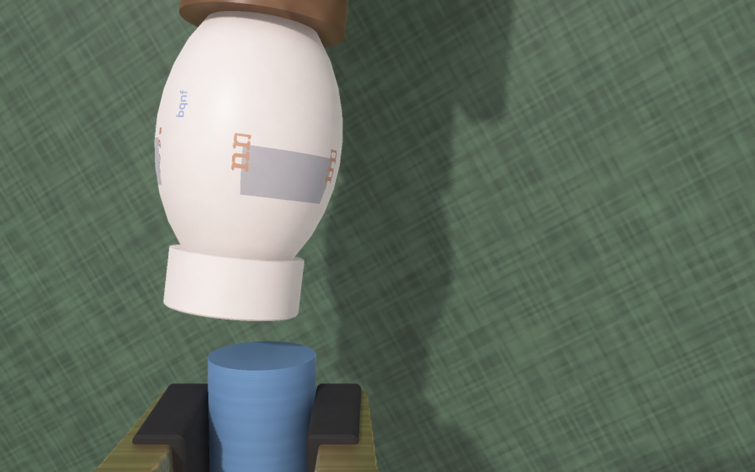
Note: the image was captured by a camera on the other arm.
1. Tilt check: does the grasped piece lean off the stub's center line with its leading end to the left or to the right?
left
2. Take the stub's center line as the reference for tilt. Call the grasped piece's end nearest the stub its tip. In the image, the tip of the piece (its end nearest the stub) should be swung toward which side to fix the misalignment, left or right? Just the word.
right
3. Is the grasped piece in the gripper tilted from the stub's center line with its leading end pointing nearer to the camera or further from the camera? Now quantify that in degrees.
3 degrees nearer
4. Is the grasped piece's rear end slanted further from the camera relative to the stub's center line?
yes
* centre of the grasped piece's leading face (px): (231, 308)
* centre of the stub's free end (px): (262, 354)
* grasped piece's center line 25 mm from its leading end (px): (247, 172)
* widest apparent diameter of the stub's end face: 108 px
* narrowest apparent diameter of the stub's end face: 29 px
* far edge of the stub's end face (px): (261, 341)
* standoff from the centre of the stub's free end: 8.7 mm
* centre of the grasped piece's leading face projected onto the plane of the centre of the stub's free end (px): (232, 354)
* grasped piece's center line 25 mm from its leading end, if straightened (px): (230, 171)
